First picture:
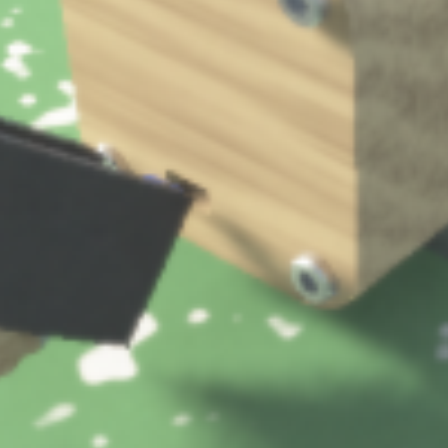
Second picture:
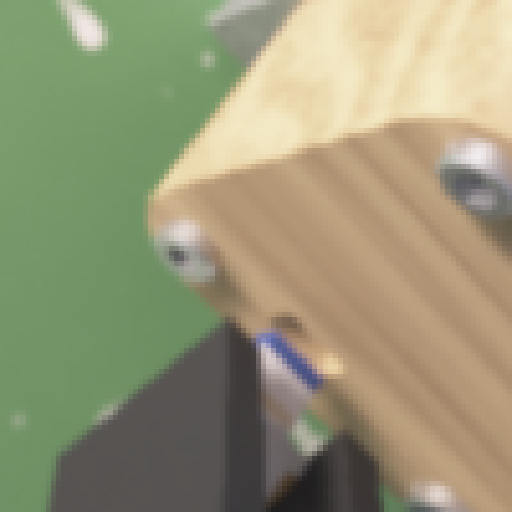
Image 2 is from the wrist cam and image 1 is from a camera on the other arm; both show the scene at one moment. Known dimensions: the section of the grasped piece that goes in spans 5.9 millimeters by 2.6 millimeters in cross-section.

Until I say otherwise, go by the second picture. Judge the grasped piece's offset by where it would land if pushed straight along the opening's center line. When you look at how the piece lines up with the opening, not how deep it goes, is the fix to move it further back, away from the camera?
Yes
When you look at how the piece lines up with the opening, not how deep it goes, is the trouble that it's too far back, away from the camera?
No
